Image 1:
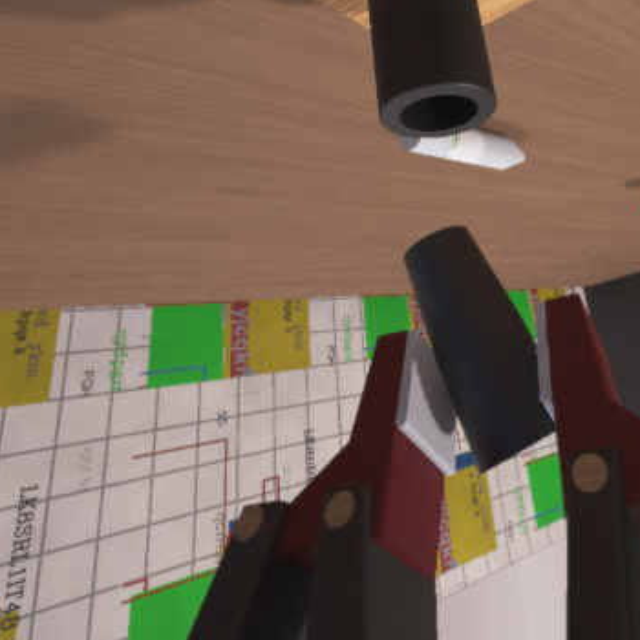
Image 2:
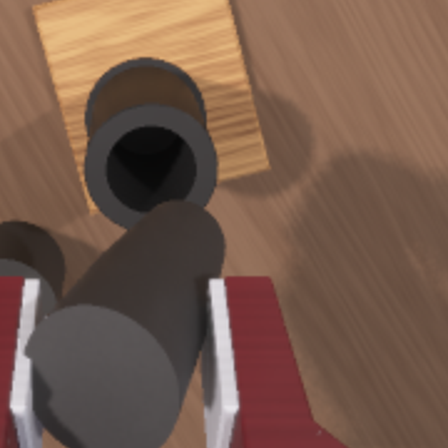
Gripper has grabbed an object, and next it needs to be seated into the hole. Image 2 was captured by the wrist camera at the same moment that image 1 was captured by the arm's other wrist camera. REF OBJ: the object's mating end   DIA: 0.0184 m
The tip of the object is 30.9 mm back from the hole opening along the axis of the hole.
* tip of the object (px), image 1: (436, 244)
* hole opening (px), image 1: (439, 114)
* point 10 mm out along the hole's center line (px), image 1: (444, 152)
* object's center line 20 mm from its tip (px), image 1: (476, 333)
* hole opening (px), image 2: (151, 170)
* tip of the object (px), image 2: (182, 242)
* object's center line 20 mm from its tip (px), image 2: (149, 298)
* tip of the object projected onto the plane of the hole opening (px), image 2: (170, 181)
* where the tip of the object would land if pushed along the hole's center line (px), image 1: (419, 115)
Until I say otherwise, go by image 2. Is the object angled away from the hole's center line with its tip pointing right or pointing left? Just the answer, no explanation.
right
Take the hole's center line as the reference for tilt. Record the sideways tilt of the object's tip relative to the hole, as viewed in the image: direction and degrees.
Right, 18°
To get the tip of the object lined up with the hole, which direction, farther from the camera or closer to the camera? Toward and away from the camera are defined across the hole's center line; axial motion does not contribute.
closer
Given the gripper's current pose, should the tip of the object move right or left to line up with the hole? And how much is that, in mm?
3.7 mm left
